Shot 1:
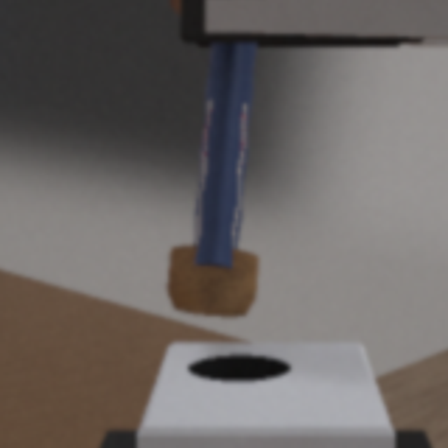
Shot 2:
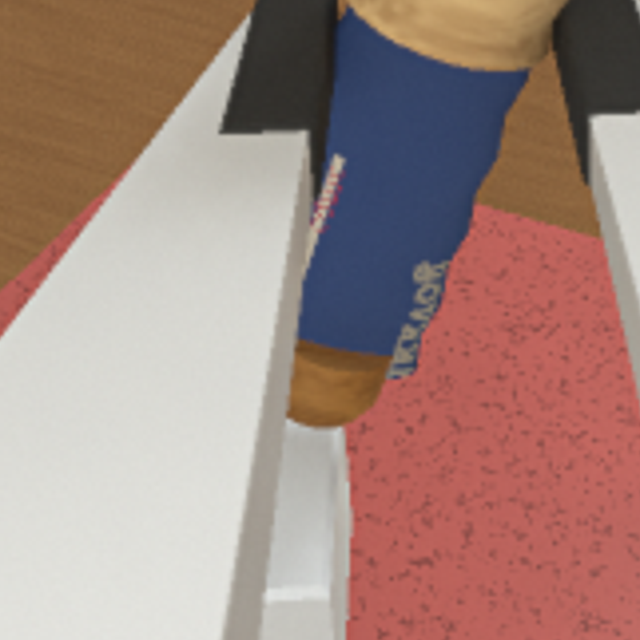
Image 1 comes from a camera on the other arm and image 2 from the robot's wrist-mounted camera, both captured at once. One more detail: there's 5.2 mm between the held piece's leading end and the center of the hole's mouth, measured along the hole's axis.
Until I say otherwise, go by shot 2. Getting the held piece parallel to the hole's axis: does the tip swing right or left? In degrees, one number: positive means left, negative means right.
-19
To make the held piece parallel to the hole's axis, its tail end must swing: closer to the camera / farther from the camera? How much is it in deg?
8° farther
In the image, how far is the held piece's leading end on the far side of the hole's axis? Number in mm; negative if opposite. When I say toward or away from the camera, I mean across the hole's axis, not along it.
+2.7
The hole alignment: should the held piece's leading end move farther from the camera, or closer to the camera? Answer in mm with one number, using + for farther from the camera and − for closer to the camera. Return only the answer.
-2.7
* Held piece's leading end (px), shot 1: (210, 311)
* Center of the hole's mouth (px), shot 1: (239, 367)
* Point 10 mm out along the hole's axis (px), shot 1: (238, 298)
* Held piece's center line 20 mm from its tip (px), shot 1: (221, 181)
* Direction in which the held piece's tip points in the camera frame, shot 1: [-0.09, 0.99, -0.06]
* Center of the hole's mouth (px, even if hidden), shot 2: (190, 468)
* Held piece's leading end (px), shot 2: (312, 390)
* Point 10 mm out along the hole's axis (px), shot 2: (180, 387)
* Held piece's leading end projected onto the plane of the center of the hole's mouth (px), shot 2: (316, 432)
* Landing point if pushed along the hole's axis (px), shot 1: (210, 345)
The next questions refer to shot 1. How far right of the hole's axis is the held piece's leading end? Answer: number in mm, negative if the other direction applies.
-4.2
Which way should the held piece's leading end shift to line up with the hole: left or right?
Right
